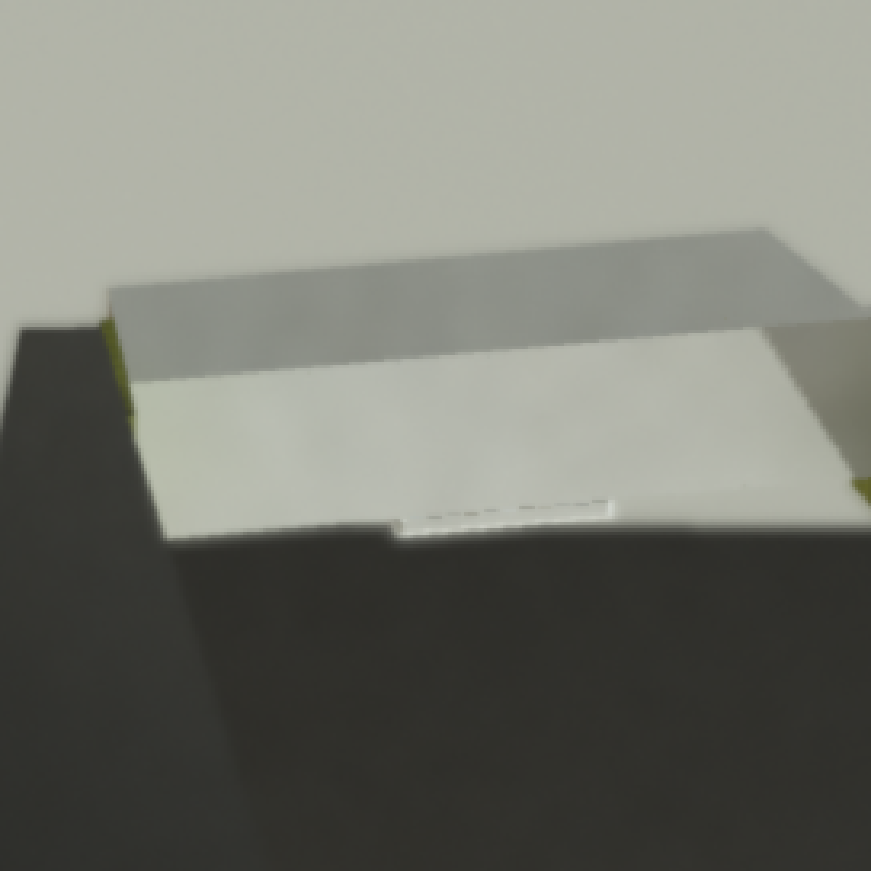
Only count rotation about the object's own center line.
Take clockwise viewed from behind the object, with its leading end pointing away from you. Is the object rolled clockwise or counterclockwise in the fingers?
counterclockwise
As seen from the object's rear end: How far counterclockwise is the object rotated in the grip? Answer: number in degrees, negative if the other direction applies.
4.4
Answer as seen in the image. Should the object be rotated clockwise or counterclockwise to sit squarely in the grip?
clockwise
